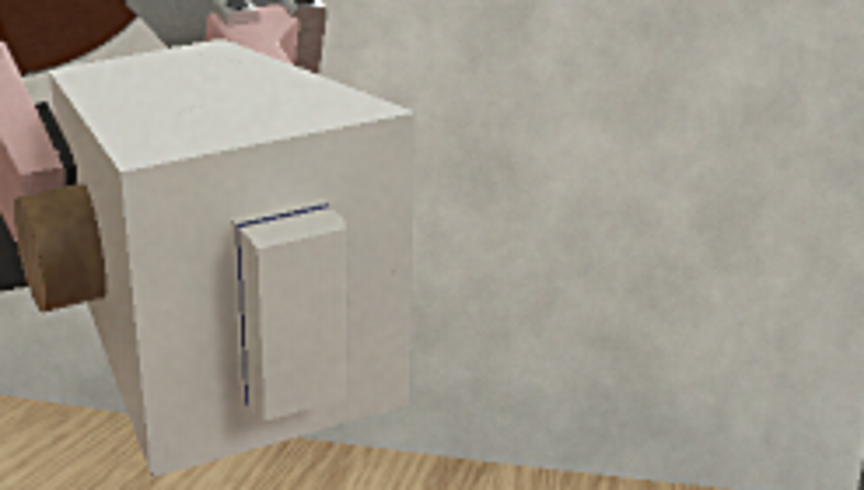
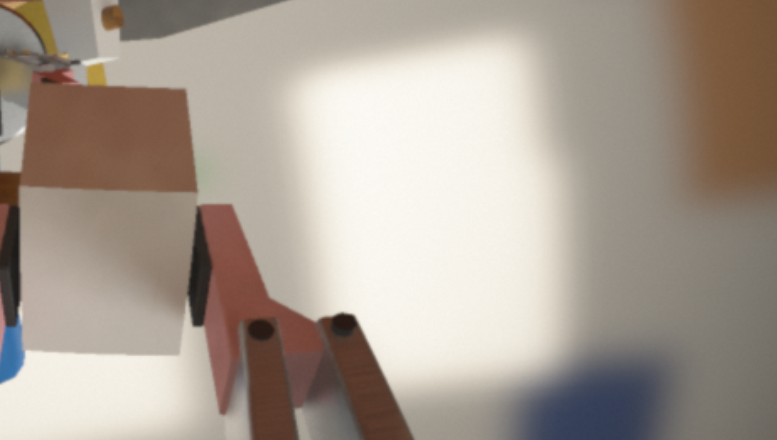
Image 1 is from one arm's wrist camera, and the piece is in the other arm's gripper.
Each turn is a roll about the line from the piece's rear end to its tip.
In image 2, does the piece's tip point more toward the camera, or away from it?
away
